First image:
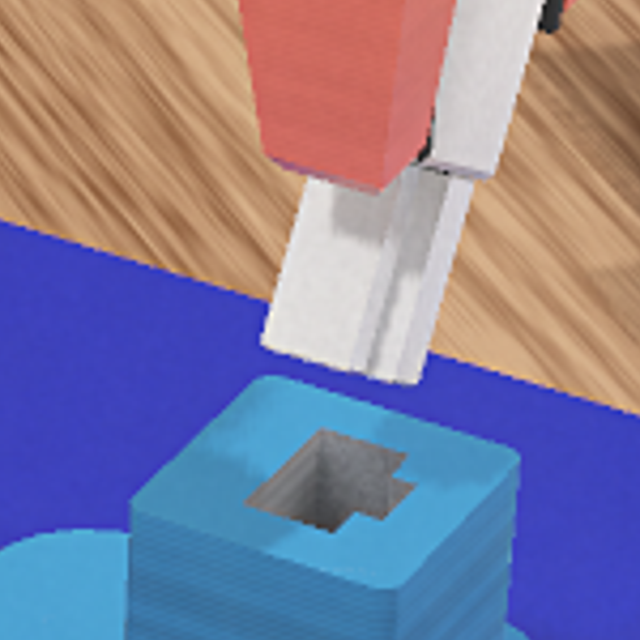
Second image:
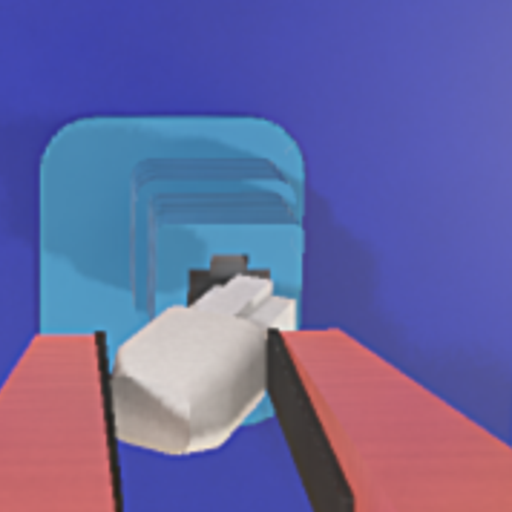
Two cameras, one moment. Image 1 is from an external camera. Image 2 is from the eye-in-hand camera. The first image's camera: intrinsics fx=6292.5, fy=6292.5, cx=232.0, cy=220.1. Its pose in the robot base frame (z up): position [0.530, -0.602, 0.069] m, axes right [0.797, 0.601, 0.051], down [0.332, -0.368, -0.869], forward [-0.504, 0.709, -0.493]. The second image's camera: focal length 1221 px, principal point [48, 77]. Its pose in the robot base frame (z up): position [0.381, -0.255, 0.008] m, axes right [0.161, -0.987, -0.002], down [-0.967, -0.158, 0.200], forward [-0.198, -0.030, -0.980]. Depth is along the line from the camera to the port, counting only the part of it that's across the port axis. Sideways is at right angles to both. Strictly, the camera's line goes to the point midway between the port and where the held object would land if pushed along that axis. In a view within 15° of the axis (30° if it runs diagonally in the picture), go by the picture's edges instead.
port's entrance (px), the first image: [326, 479]
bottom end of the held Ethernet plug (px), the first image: [332, 364]
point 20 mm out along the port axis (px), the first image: [343, 232]
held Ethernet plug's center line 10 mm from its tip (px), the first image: [372, 224]
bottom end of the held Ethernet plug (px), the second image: [255, 314]
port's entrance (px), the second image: [228, 291]
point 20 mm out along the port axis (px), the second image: [250, 347]
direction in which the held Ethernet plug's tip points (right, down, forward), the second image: [0.51, -0.18, 0.84]
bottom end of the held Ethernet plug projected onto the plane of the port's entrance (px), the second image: [243, 286]
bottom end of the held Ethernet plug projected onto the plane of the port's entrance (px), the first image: [323, 496]
